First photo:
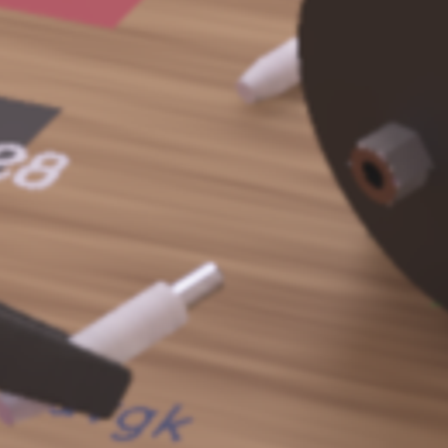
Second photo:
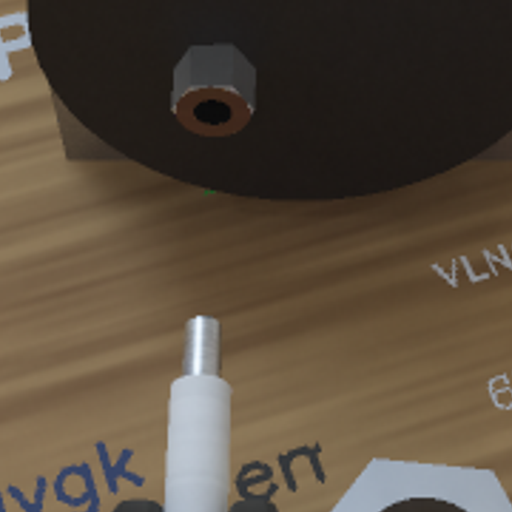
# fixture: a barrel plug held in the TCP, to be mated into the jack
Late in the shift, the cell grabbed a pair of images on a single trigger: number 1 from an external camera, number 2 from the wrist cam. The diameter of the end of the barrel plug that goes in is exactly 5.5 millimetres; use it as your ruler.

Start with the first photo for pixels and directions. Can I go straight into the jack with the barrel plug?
Yes. It's lined up and straight, so guide it straight in.
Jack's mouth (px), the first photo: (373, 174)
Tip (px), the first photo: (216, 274)
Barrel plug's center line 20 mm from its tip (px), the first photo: (132, 328)
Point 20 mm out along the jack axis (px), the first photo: (295, 223)
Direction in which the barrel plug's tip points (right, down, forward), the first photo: [0.62, -0.47, 0.62]
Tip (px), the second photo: (203, 322)
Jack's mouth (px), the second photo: (212, 112)
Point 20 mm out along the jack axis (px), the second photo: (207, 214)
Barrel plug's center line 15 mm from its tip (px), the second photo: (199, 414)
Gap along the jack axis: 39.2 mm
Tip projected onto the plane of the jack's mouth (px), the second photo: (213, 113)
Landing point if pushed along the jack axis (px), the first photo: (373, 175)

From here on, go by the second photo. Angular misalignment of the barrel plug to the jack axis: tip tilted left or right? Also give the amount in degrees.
0°

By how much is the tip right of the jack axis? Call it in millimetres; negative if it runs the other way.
0.1
